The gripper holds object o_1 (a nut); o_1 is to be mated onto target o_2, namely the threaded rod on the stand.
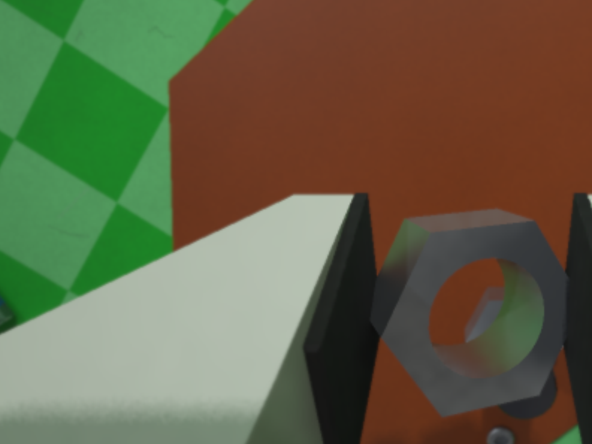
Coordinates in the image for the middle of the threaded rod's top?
(525, 391)
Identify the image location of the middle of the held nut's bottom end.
(455, 293)
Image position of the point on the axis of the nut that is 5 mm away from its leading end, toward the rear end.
(473, 307)
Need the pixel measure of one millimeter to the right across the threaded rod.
6.7
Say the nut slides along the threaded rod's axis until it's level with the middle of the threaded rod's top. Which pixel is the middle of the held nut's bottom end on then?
(460, 238)
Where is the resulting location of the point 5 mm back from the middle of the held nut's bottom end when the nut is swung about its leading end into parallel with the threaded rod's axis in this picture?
(453, 310)
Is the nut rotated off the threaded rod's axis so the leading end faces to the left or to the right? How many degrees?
21° left
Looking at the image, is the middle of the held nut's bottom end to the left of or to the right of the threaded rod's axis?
left
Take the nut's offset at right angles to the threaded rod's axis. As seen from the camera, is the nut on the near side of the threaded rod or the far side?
near
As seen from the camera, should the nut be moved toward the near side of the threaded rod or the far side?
far
